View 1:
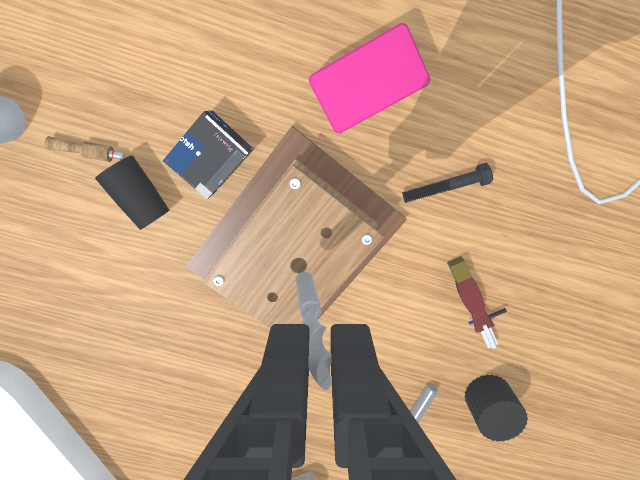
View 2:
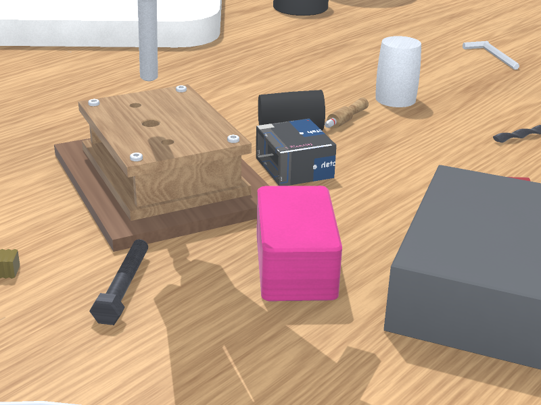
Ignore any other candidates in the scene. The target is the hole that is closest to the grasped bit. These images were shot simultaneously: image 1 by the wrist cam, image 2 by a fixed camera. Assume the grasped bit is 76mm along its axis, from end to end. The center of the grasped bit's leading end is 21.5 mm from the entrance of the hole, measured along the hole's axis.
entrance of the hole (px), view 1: (298, 265)
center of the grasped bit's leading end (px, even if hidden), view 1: (304, 279)
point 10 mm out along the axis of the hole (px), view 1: (297, 274)
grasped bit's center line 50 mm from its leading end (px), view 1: (314, 331)
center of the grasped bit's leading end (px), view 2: (149, 77)
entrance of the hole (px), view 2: (150, 122)
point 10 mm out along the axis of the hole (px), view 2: (149, 100)
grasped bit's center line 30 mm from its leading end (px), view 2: (147, 7)
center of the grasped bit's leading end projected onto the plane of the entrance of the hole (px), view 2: (151, 127)
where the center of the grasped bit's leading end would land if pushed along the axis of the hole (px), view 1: (306, 260)
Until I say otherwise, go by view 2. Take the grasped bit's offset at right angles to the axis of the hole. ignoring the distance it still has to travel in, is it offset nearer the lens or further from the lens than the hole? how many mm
nearer the lens, 4.1 mm
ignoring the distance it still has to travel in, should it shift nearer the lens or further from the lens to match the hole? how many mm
further from the lens, 4.1 mm
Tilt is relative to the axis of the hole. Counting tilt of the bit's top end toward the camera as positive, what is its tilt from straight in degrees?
8°
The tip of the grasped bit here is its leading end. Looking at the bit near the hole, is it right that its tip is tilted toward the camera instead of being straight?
No
